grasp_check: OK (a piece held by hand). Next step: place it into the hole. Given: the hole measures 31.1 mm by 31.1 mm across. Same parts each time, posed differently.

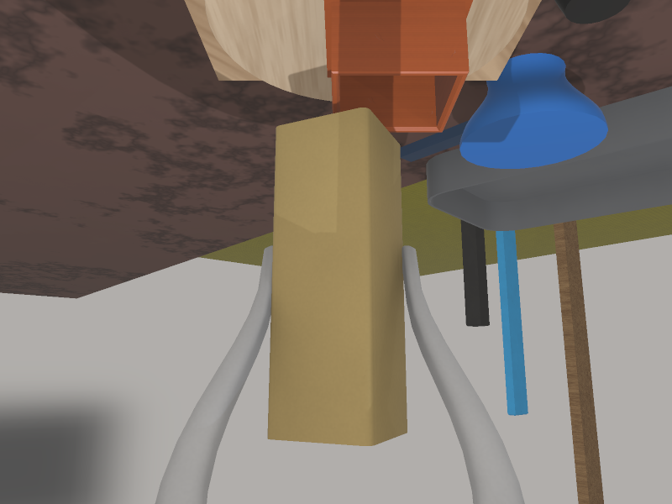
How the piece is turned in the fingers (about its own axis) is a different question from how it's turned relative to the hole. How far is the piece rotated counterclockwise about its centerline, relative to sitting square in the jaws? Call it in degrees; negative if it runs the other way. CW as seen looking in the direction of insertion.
+25
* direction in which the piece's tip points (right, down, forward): [0.00, -0.98, 0.21]
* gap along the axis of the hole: 5 mm

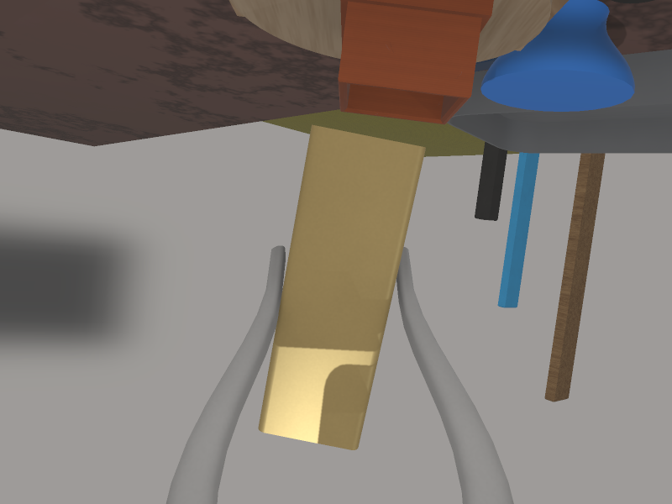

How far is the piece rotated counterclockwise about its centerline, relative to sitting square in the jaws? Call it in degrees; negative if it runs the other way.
+3
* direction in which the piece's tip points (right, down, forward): [0.19, -0.96, -0.22]
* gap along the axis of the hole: 12 mm

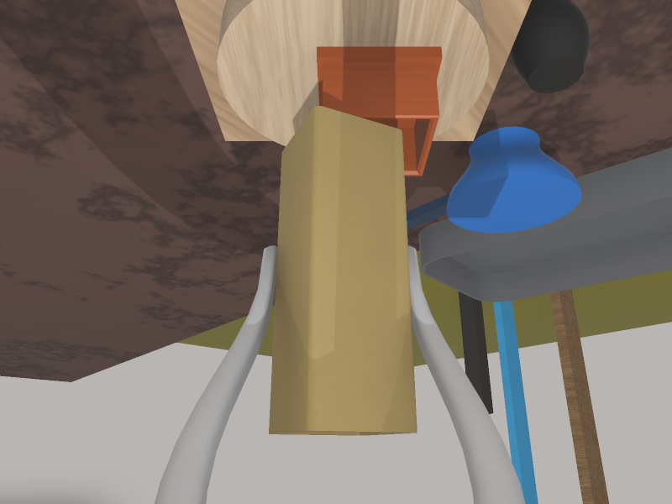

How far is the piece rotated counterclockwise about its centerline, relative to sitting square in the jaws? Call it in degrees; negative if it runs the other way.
-26
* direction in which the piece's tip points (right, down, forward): [0.00, -0.93, 0.36]
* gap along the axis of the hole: 3 mm

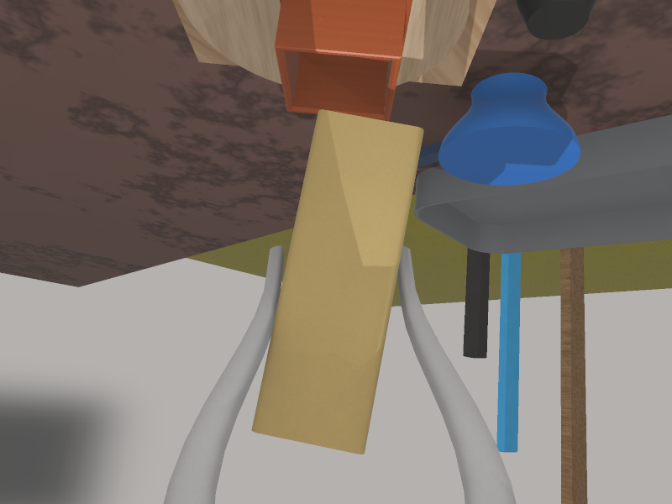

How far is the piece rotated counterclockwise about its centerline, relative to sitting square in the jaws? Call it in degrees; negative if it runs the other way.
+1
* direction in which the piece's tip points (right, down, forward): [0.19, -0.98, 0.11]
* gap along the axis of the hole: 16 mm

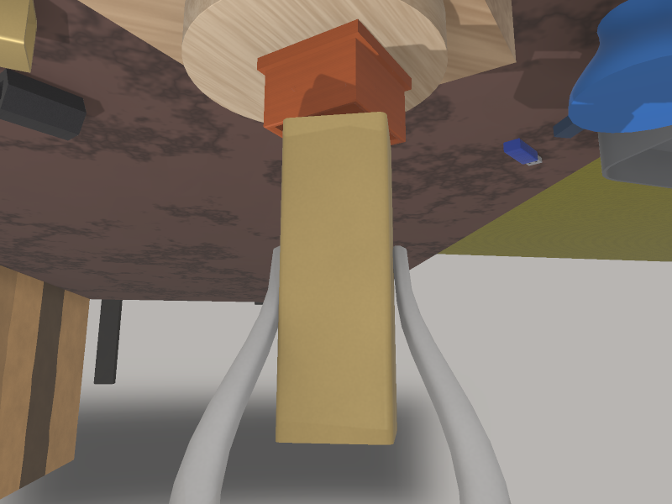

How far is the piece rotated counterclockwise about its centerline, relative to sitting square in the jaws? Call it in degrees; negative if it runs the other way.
+8
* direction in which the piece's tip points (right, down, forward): [0.00, -0.98, 0.20]
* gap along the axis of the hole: 9 mm

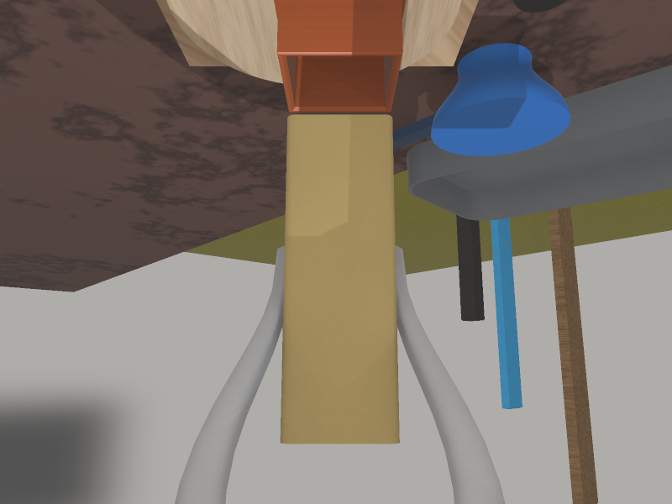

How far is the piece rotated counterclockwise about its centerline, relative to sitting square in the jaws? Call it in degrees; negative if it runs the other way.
0
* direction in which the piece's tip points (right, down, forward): [0.00, -0.98, 0.20]
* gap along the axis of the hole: 17 mm

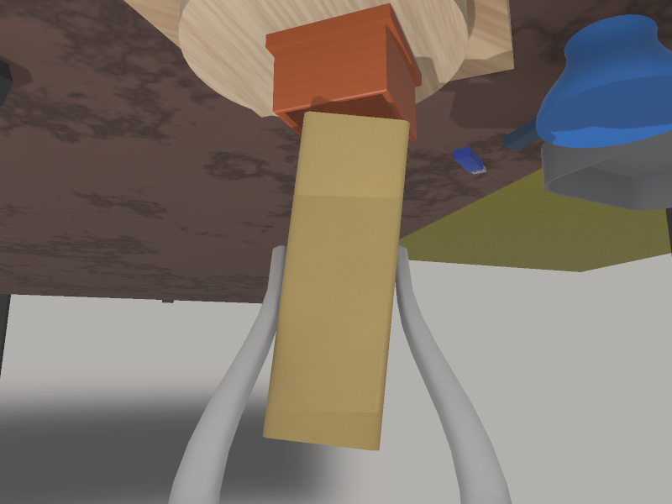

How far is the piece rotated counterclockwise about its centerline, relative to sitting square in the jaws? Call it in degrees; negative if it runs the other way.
+1
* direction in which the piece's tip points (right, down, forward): [0.11, -0.98, 0.16]
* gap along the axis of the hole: 6 mm

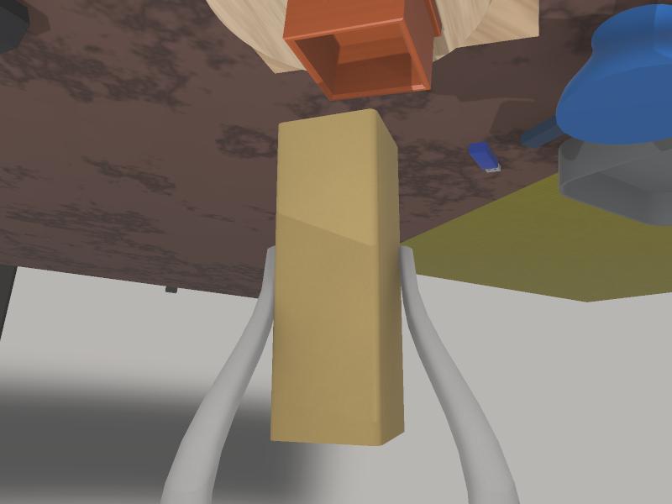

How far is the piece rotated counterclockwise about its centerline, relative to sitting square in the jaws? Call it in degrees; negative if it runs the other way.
+19
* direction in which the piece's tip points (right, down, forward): [0.00, -0.98, 0.20]
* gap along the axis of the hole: 21 mm
